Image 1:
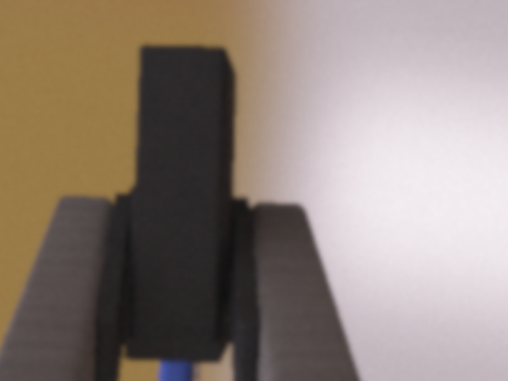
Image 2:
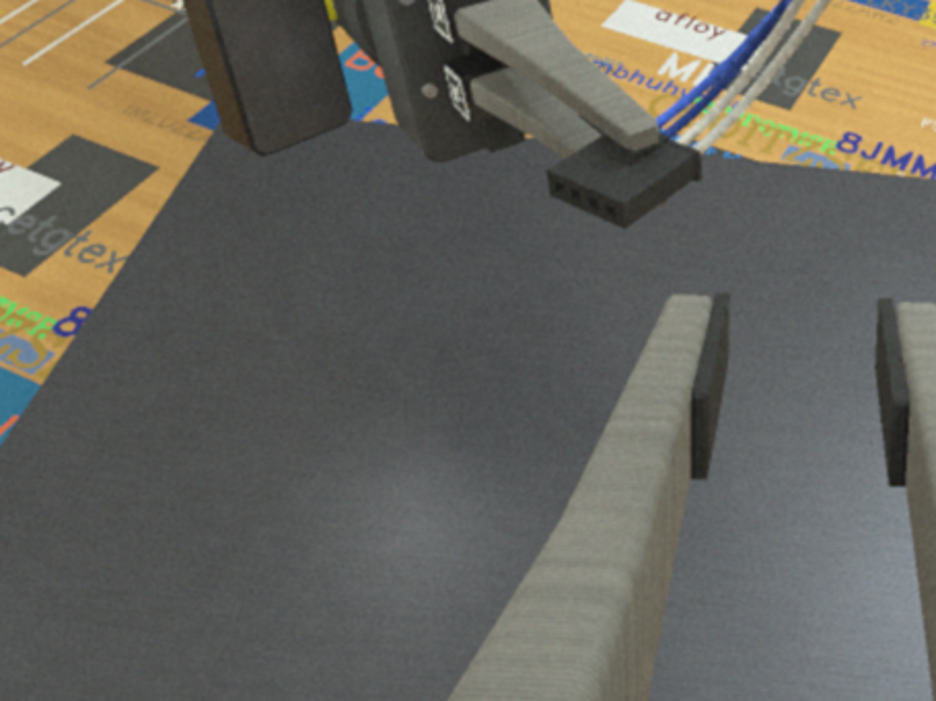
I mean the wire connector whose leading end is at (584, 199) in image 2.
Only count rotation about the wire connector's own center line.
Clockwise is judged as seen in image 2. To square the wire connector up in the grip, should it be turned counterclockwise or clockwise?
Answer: Counterclockwise
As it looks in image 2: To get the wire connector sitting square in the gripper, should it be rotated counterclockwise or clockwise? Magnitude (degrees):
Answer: Counterclockwise, 4°
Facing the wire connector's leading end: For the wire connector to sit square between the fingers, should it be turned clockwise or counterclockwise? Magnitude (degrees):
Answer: Counterclockwise, 4°
